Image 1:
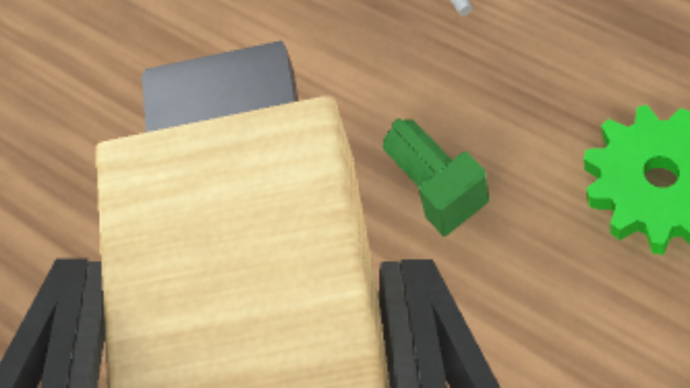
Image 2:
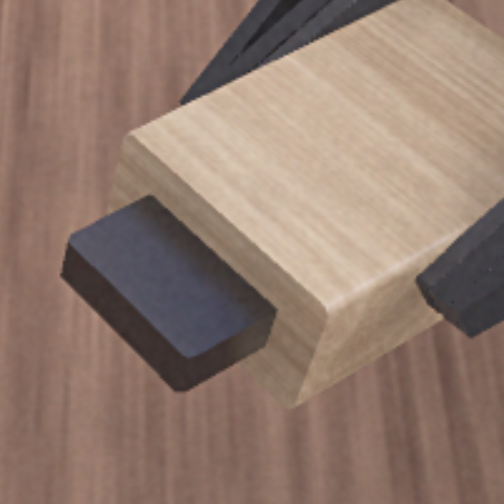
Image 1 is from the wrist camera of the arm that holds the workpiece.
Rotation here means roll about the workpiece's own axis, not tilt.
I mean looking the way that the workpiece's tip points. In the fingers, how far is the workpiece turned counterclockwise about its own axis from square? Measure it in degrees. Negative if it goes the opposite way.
12
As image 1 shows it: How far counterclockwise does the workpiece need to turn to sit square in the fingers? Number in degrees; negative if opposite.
-12
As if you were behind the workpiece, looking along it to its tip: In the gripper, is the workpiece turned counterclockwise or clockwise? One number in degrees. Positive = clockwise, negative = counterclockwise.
-12
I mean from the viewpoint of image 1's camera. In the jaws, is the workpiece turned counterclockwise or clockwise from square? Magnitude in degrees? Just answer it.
12° counterclockwise
